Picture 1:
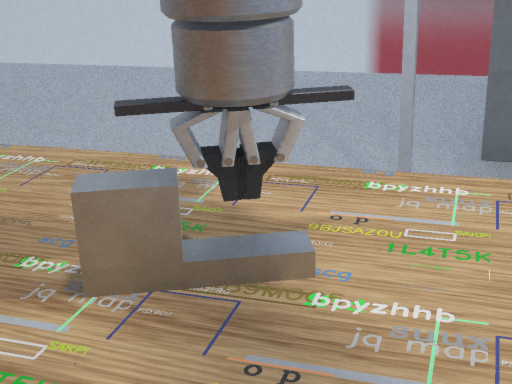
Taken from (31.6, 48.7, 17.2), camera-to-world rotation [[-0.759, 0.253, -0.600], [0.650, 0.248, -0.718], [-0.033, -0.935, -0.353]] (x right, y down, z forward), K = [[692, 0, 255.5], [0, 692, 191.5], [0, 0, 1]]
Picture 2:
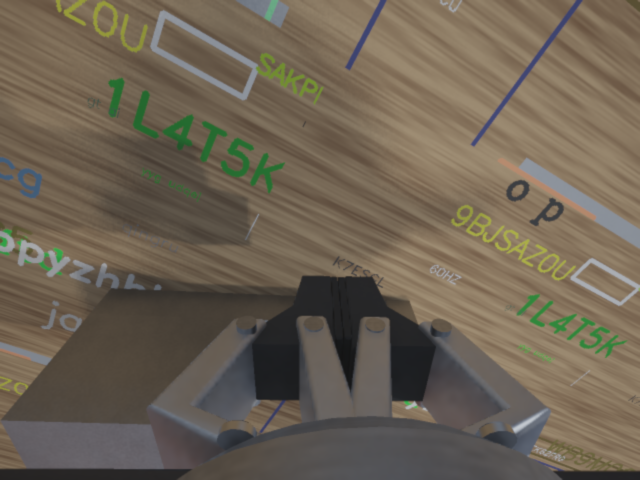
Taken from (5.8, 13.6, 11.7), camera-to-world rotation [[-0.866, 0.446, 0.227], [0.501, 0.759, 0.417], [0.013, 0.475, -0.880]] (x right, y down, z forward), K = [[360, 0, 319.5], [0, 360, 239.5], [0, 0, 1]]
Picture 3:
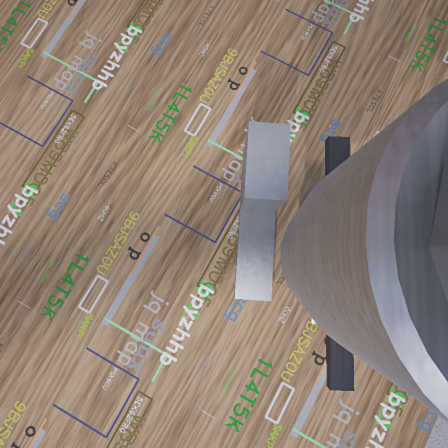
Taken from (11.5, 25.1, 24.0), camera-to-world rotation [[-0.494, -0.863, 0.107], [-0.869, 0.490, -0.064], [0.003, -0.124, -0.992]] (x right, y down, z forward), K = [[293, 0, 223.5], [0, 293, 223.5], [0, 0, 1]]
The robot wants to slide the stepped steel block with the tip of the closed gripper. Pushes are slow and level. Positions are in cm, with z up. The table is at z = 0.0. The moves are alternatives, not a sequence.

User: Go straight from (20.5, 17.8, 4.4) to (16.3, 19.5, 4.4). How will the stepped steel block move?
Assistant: It slides along with almost no turn.

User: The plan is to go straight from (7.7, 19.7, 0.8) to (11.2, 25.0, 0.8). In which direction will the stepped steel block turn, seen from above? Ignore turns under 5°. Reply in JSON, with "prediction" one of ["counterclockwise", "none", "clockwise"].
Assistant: {"prediction": "clockwise"}

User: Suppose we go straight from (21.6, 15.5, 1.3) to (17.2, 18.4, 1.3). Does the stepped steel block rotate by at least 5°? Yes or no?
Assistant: No
